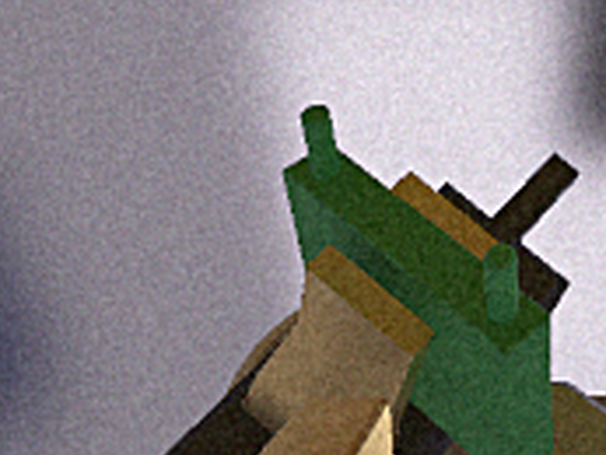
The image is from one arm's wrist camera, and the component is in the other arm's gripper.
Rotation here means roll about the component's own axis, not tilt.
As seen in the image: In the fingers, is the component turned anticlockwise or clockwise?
clockwise
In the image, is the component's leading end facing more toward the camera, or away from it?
toward
